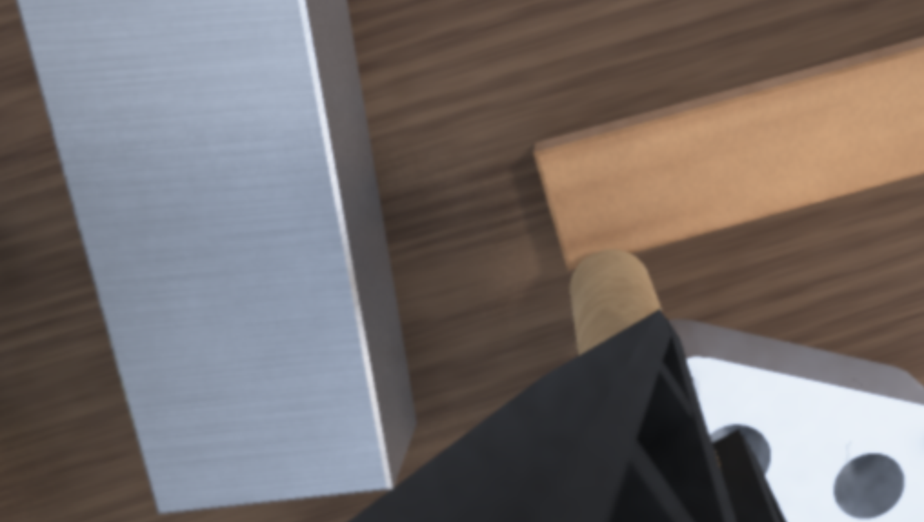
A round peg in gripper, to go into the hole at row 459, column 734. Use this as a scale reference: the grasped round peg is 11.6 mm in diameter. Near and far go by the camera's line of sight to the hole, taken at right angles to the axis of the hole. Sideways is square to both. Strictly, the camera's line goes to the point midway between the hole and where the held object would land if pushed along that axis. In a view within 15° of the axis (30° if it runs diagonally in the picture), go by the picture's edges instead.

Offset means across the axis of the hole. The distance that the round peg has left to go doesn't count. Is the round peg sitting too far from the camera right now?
No

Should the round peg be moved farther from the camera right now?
Yes

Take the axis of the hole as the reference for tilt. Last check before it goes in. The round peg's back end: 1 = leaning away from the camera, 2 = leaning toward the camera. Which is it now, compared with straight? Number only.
1

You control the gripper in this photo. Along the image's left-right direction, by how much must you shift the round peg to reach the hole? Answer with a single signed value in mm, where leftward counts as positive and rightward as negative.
-7.9 mm

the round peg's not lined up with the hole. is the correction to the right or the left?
to the right

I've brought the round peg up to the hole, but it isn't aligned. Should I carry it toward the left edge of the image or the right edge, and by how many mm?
The right edge, 7.9 mm
